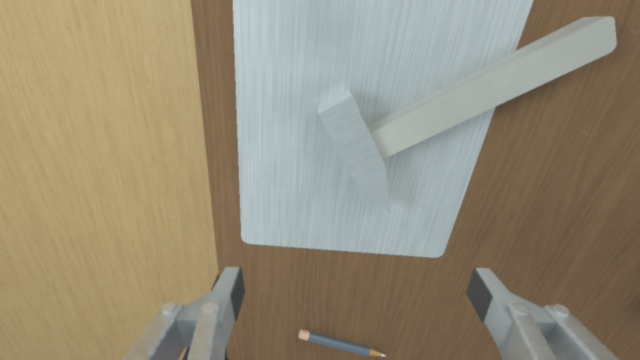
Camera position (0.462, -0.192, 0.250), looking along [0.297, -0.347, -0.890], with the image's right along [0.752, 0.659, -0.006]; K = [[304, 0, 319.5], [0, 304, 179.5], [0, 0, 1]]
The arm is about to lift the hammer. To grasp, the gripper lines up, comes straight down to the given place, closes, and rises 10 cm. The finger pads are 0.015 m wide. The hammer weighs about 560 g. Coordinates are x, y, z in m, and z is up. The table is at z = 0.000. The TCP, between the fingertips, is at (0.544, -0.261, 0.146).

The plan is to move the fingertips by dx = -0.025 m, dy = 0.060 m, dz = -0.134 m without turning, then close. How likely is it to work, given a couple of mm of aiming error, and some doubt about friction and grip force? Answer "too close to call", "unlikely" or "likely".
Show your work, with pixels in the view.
Open fingertips: (302, 87) and (439, 88)
Their height above the table: 0.012 m
Way in: a finger hits the hammer at (441, 100).
Answer: unlikely

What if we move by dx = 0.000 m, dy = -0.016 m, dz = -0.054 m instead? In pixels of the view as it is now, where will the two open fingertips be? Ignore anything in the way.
(248, 230) and (411, 231)

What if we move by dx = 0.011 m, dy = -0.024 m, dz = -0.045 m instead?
(252, 255) and (417, 256)
